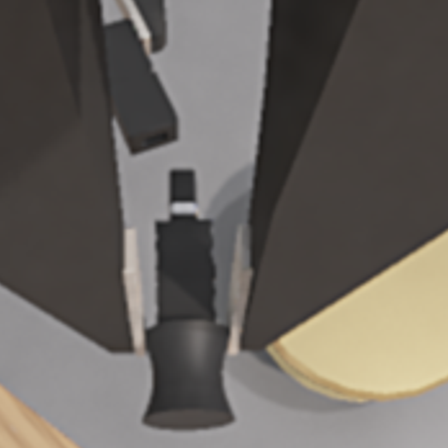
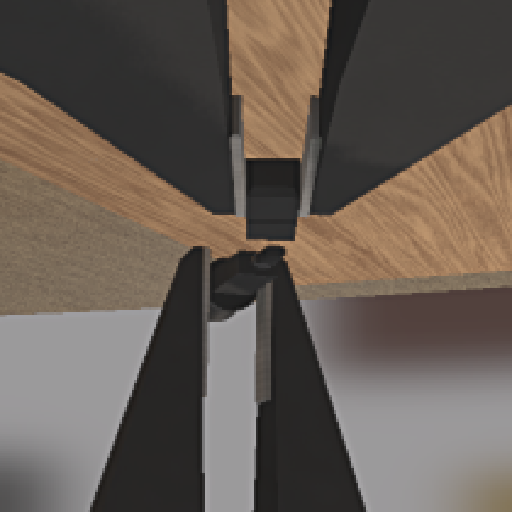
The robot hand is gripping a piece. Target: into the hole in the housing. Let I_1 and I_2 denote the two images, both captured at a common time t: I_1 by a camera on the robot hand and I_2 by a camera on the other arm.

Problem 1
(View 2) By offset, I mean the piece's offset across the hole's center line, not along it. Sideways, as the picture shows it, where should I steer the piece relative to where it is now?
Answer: Further left
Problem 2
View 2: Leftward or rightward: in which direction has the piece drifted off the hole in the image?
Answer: Rightward
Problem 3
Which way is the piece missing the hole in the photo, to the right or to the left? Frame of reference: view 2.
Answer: It's missing it to the right.
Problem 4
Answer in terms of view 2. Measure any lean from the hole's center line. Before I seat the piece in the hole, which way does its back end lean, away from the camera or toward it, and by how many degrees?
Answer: Toward the camera, by 1.8 degrees.
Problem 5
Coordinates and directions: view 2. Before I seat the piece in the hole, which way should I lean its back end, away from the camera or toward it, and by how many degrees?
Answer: Away from the camera, by 1.8 degrees.
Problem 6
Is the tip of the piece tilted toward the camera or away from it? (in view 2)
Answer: away
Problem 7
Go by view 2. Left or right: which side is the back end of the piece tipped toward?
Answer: Left
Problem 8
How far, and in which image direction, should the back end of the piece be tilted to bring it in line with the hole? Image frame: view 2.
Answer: 20.3° to the right
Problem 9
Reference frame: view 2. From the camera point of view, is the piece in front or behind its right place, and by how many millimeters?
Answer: In front, 2.4 mm
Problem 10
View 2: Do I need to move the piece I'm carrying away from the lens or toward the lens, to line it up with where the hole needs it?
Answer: I need to move it away from the lens.
